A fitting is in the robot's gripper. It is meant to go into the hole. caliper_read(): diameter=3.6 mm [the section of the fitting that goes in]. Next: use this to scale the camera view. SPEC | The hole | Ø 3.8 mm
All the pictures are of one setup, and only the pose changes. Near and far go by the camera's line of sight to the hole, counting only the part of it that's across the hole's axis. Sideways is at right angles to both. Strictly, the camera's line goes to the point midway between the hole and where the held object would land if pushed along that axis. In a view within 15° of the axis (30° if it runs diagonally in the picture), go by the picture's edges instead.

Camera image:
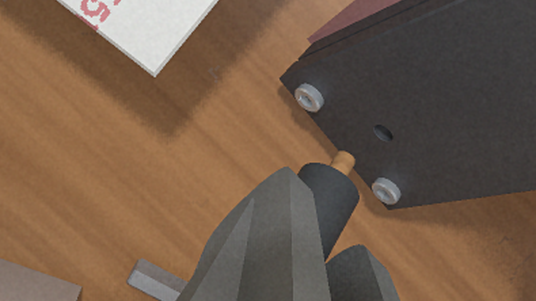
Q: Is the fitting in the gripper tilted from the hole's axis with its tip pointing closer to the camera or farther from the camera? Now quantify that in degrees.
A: 5° farther
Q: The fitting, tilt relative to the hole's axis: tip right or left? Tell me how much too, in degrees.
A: 7° left
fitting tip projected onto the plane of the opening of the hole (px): [377, 120]
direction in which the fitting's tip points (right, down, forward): [0.46, -0.65, 0.60]

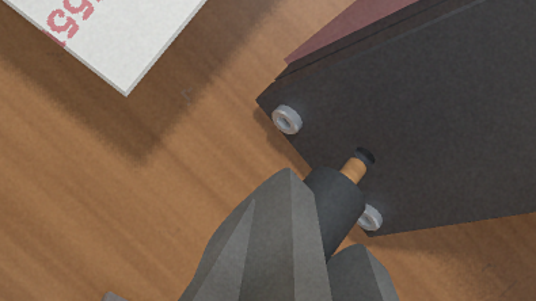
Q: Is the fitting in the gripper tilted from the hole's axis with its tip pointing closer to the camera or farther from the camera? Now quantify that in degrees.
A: 0°
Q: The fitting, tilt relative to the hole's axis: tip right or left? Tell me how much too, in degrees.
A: 0°
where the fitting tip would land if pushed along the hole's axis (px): [364, 156]
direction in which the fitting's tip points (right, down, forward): [0.56, -0.60, 0.57]

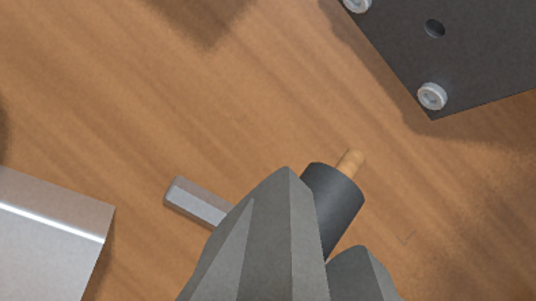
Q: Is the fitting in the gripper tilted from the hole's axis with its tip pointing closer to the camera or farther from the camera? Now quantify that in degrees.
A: 10° closer
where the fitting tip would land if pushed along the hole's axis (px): [428, 63]
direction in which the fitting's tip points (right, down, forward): [0.55, -0.70, 0.44]

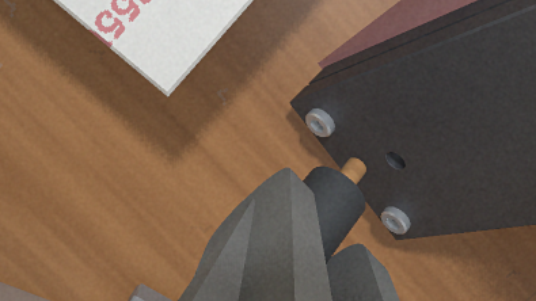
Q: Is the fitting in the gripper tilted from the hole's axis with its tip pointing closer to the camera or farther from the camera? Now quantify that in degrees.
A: 1° farther
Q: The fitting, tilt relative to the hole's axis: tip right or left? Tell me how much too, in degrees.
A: 2° left
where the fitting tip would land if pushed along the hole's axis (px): [379, 140]
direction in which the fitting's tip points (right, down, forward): [0.56, -0.60, 0.57]

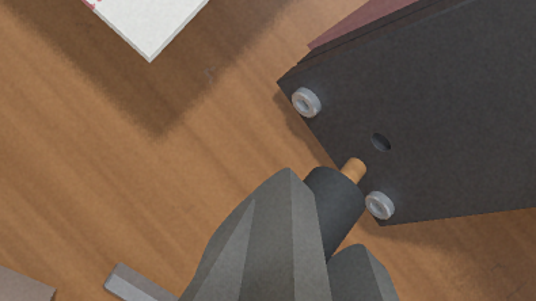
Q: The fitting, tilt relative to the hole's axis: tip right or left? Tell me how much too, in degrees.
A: 4° left
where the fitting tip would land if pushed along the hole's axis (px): [377, 144]
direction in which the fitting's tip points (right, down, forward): [0.56, -0.60, 0.57]

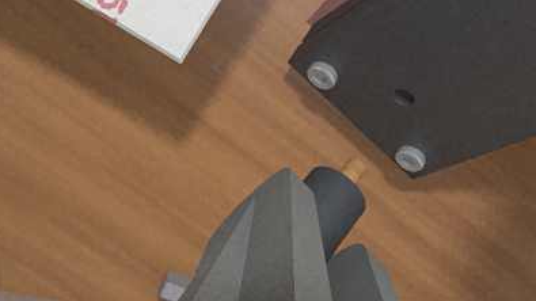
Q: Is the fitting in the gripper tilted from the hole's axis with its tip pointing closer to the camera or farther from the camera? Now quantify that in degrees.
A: 0°
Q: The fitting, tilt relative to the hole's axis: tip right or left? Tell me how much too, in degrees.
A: 8° right
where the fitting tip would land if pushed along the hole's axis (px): [391, 102]
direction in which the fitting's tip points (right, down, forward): [0.56, -0.60, 0.57]

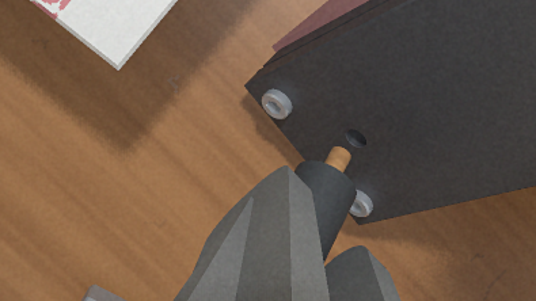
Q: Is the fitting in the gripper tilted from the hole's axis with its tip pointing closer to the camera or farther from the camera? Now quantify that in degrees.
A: 3° closer
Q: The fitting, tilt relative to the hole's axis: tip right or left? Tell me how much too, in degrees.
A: 8° left
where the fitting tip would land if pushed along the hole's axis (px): [350, 142]
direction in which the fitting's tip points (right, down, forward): [0.42, -0.69, 0.58]
